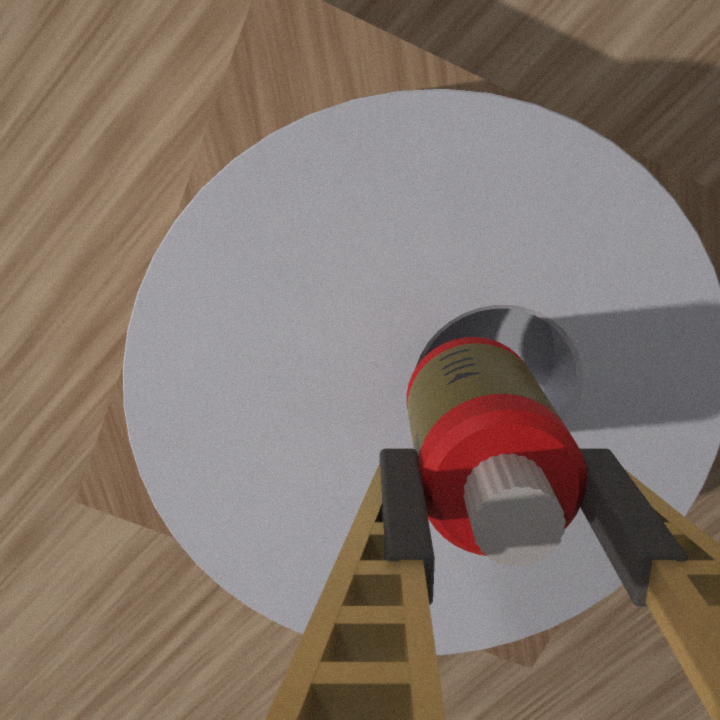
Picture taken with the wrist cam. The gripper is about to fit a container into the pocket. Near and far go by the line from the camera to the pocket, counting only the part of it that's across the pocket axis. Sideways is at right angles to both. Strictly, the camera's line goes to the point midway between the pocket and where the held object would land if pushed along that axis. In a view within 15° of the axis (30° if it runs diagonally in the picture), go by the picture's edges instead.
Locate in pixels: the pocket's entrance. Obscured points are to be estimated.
[497, 387]

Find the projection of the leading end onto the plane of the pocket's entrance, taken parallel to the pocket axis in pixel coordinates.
[465, 385]

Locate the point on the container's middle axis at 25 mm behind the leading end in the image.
[485, 438]

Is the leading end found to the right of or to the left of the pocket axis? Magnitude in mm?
7.2 mm left

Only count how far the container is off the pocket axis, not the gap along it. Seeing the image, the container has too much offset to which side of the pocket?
The left

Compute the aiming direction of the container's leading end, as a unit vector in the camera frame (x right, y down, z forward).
[0.00, -0.33, 0.94]

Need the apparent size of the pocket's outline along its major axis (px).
162

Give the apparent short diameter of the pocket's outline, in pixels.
146

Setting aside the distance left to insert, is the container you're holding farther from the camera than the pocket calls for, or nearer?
Nearer

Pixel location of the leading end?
[468, 394]

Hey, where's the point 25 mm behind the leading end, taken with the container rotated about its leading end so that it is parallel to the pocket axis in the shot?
[485, 438]

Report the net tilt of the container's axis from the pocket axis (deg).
0
